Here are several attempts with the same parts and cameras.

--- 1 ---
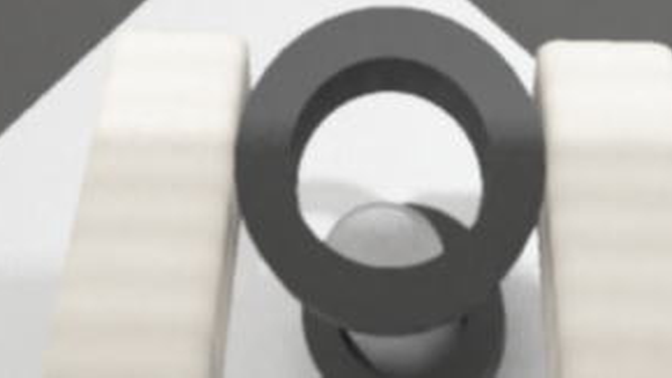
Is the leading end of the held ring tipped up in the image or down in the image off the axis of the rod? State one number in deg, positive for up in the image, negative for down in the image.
6
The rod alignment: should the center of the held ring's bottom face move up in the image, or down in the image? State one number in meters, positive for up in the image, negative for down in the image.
-0.0003
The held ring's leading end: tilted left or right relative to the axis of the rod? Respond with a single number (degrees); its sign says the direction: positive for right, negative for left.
-6
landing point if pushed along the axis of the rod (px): (418, 259)

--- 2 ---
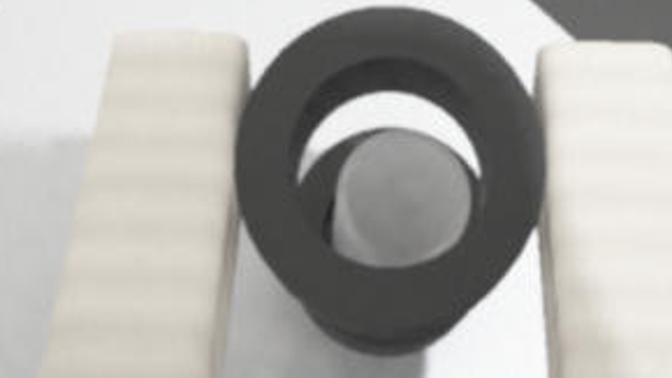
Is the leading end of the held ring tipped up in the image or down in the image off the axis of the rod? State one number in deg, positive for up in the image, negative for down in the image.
2
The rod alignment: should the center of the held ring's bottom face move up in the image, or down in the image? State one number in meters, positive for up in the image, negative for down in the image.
0.0019
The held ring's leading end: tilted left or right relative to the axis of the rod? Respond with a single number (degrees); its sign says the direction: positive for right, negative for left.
3
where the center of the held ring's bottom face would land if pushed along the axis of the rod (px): (379, 223)

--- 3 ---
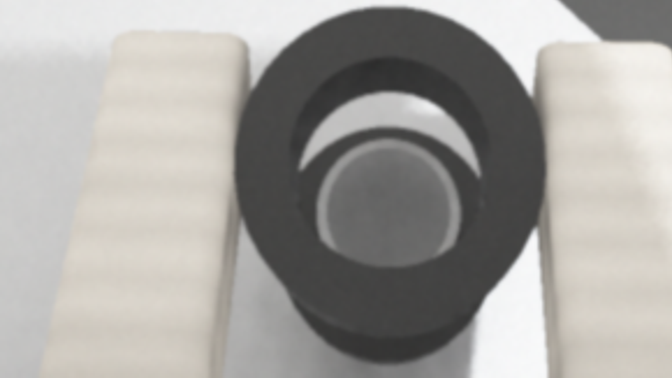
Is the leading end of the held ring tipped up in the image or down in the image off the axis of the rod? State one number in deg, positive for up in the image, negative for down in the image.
0
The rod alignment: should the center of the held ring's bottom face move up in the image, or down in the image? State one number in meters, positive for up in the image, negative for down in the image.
-0.0006
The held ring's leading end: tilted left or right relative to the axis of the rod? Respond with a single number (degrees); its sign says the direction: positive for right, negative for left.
0
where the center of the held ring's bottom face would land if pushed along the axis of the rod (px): (388, 203)

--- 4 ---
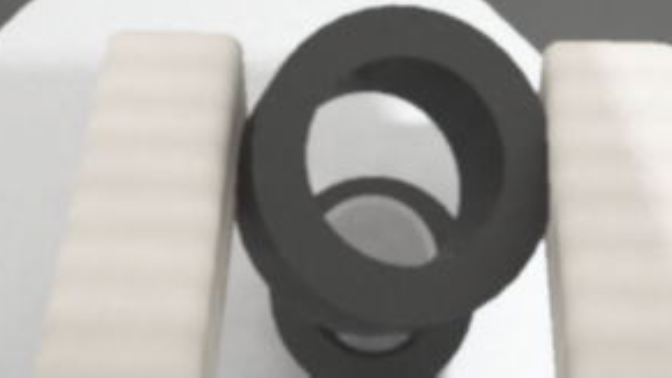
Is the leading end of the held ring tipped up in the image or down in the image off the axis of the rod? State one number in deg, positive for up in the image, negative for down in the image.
-1
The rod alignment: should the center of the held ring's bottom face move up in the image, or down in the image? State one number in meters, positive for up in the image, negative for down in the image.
-0.0031
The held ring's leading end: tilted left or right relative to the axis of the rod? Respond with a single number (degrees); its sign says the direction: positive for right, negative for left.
-12
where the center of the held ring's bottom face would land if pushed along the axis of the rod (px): (372, 220)

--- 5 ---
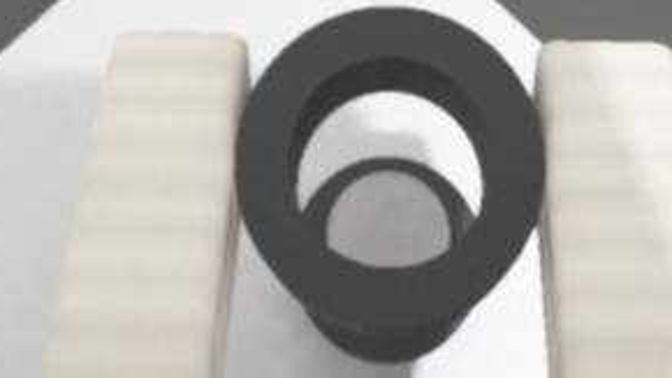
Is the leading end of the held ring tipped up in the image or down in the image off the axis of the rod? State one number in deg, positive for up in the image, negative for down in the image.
0
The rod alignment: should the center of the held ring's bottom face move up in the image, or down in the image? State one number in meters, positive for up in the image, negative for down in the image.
0.0000
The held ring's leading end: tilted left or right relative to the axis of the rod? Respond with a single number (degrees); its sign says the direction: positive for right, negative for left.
0
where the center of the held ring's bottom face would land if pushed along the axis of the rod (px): (388, 233)

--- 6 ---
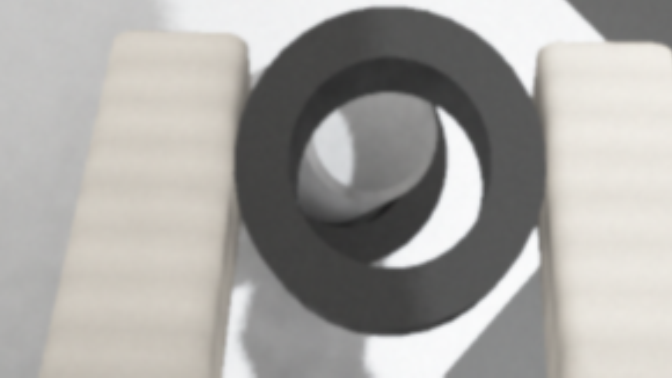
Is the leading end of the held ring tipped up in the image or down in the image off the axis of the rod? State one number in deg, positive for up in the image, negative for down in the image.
-4
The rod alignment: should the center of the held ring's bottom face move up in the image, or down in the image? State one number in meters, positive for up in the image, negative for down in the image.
0.0048
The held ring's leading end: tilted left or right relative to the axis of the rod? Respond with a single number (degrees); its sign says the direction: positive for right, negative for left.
8
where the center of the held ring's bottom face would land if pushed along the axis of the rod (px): (365, 198)

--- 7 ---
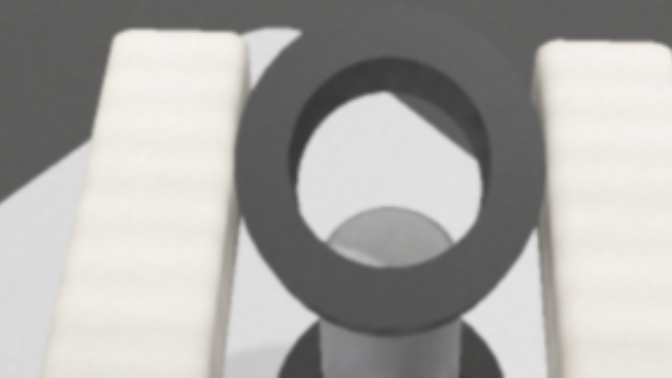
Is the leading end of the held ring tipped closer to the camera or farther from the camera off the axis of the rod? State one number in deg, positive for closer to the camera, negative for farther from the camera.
-29
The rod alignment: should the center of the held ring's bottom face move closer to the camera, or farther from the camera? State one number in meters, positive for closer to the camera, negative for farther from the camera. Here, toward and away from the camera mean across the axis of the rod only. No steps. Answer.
-0.0006
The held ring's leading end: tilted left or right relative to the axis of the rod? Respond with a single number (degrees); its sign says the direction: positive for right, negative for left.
0
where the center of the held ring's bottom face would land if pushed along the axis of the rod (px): (389, 270)

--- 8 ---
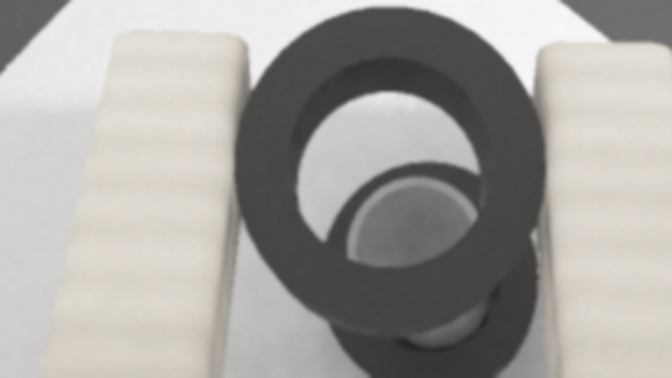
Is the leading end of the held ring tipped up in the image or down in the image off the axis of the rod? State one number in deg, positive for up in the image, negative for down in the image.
1
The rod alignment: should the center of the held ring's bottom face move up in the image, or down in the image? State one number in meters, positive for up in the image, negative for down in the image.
-0.0026
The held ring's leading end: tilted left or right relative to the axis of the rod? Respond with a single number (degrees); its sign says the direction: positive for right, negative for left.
-4
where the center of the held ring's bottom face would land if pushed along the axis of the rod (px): (400, 210)
